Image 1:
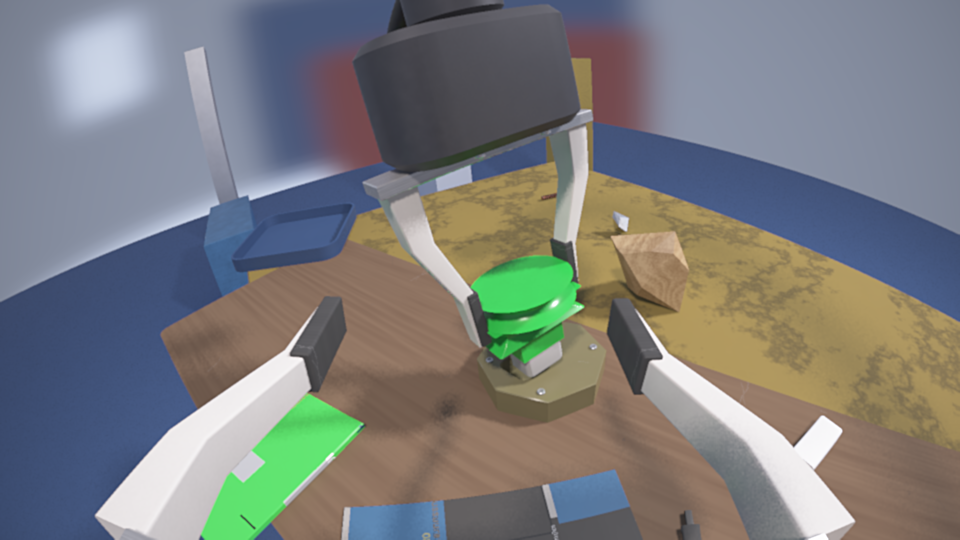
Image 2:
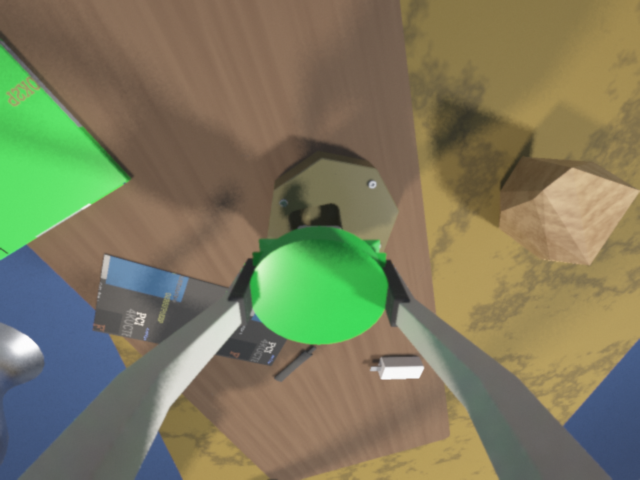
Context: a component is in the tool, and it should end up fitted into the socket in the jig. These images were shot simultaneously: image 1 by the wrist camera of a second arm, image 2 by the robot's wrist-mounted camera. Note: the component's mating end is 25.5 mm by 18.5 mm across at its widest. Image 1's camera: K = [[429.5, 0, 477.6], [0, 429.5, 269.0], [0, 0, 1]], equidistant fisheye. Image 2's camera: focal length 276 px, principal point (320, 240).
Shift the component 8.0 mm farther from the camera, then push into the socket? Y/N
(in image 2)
No. That move goes the wrong way. Tilt the component's back end 6° right and 7° farther from the camera, pivoting on its tip. Roll it 11° counterclockwise, as seen from its back end. Shift the component 8.0 mm closer to the camera. Then guide it straight in.
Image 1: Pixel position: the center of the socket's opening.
(527, 360)
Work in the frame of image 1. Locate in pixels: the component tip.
(537, 360)
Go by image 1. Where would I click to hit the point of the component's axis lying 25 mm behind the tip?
(530, 327)
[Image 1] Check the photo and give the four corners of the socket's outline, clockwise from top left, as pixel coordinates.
(497, 365), (529, 341), (557, 356), (525, 382)
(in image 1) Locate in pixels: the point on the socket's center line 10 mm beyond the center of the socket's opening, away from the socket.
(527, 348)
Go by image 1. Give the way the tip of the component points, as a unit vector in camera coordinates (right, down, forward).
[0.24, 0.86, 0.46]
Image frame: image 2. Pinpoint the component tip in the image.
(319, 239)
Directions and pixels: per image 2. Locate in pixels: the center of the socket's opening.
(315, 224)
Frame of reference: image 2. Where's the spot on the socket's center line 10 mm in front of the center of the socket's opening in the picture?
(317, 232)
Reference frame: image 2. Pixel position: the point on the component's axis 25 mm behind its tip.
(319, 260)
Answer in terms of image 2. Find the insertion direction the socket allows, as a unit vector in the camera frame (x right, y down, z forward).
[-0.12, -0.50, 0.86]
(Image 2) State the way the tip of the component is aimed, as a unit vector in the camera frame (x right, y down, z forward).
[0.00, -0.42, 0.91]
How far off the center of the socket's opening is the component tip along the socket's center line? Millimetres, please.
4.5 mm
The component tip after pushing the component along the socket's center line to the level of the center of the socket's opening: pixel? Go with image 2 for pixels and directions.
(318, 236)
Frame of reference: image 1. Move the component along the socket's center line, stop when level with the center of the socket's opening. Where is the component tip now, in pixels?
(537, 366)
